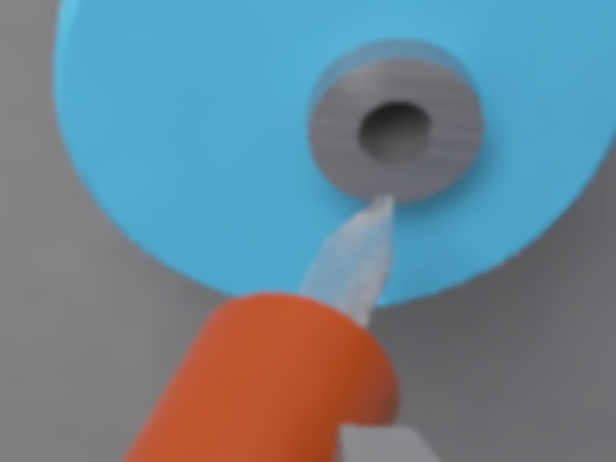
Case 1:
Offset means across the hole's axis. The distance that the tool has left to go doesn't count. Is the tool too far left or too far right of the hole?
left

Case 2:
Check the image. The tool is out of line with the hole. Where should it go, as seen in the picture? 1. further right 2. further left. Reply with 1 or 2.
1

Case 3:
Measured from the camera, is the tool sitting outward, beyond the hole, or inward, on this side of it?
Outward

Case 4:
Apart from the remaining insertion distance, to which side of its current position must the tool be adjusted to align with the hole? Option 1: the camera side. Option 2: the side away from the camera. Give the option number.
1

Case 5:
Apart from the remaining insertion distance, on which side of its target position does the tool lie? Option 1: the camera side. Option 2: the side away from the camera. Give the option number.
2

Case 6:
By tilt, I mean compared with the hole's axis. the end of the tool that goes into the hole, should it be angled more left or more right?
left
